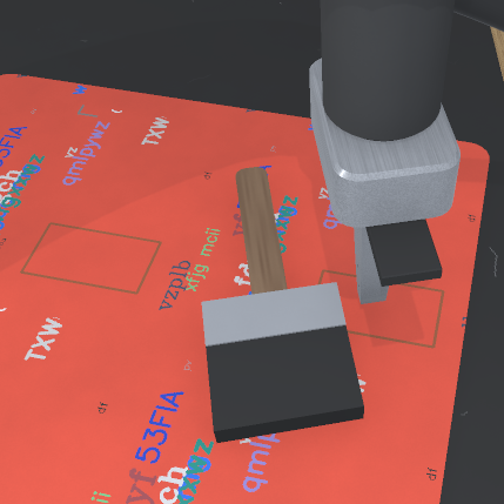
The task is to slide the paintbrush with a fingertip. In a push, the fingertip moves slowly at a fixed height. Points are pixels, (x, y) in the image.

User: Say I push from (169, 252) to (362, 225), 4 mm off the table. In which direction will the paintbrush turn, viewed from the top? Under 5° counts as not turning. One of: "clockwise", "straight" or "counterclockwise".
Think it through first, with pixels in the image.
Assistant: In the image, it goes mostly right.
The center of mass is at (273, 315).
The push's line passes above the center of mass.
Pushing right, above the center of mass, turns it clockwise.
Answer: clockwise
